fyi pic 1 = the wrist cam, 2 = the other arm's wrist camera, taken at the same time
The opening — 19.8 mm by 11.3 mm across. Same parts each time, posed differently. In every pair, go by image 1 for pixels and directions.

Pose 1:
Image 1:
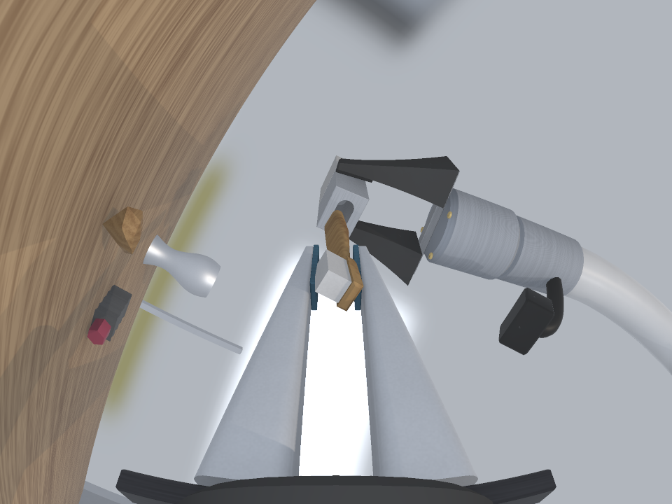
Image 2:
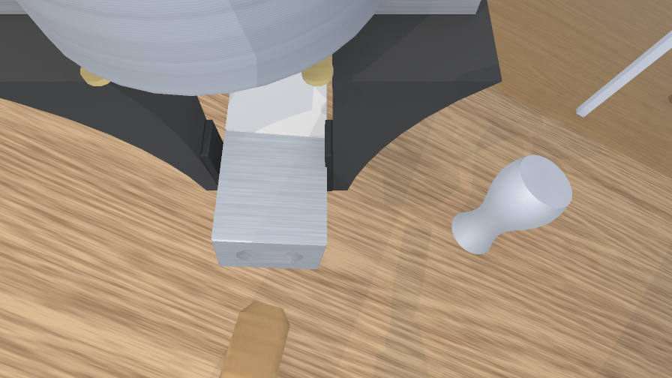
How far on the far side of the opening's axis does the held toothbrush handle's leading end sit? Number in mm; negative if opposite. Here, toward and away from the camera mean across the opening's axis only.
-2.1
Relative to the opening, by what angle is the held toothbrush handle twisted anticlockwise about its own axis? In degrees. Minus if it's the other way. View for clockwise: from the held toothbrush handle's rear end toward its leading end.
-6.9
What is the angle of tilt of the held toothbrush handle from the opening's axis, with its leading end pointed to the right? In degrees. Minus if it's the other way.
-3.8
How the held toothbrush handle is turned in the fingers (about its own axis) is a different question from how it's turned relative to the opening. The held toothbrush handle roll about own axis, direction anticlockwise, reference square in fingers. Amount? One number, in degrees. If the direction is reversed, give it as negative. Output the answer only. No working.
-30.6
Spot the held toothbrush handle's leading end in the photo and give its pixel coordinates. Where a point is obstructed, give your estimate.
[333, 220]
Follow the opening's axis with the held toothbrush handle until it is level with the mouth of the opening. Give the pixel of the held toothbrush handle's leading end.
[333, 210]

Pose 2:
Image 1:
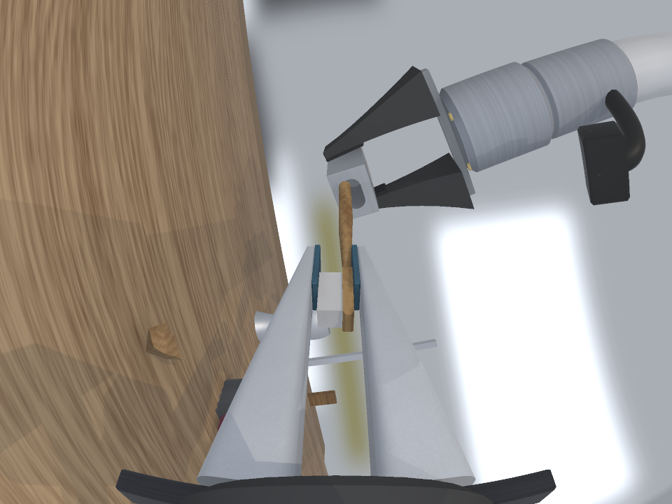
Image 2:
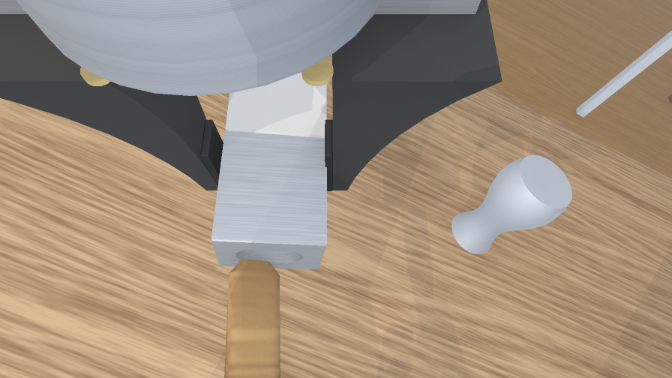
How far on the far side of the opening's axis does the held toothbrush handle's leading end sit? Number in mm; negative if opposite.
-3.2
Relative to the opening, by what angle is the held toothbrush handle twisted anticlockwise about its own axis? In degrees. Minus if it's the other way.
-18.8
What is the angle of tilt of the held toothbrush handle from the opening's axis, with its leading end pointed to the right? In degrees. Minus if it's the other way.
+0.6
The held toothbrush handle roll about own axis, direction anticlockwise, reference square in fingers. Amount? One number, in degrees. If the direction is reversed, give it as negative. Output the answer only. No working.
0.0
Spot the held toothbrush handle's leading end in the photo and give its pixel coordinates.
[344, 190]
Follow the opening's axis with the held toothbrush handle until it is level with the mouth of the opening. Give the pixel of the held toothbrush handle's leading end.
[344, 189]
